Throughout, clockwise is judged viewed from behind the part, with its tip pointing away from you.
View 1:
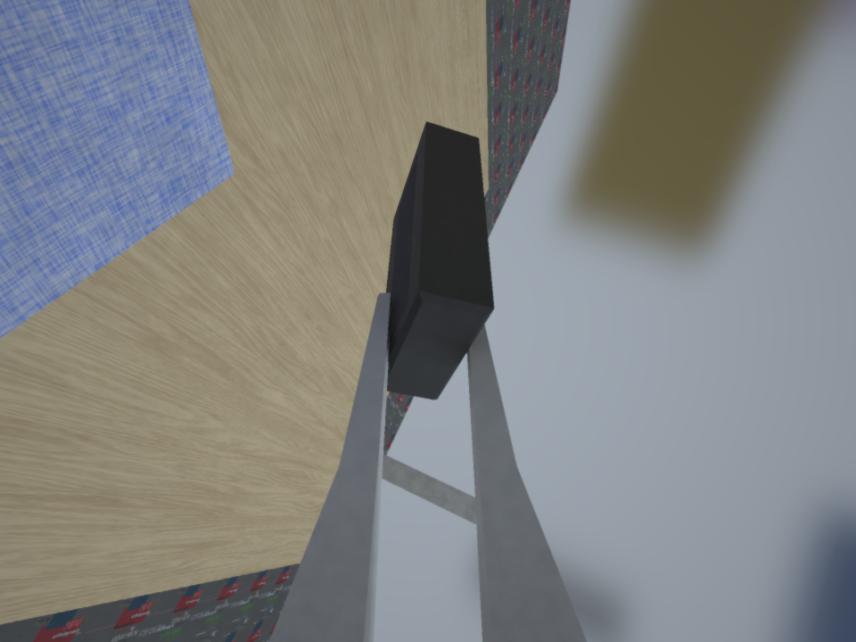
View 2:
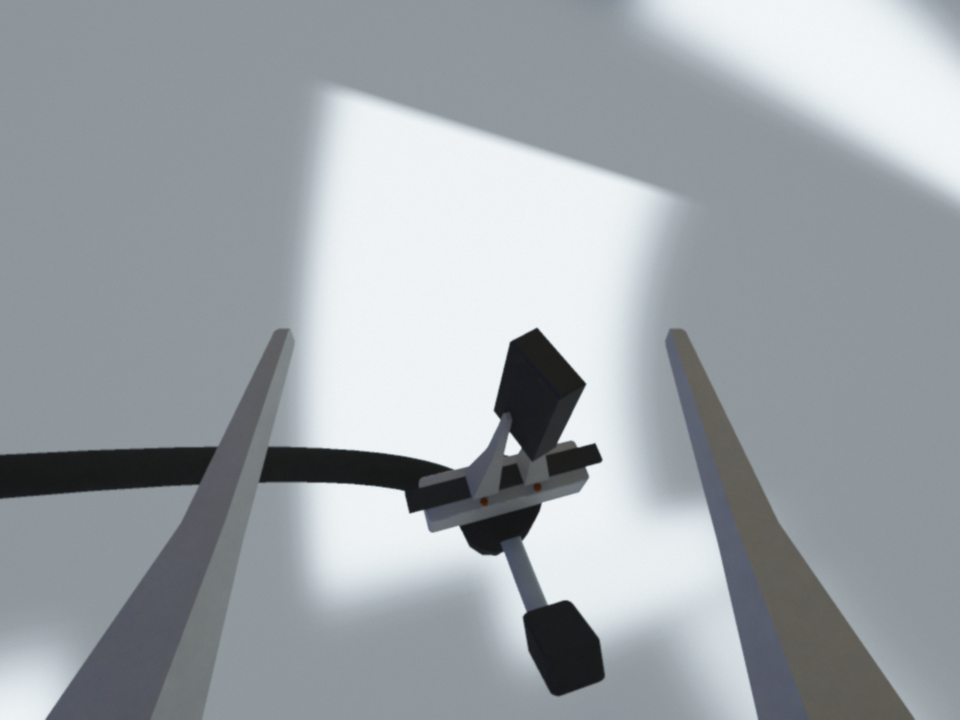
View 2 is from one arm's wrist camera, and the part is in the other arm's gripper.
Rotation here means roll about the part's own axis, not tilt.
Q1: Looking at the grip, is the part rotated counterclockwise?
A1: No
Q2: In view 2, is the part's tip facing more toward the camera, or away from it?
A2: Toward
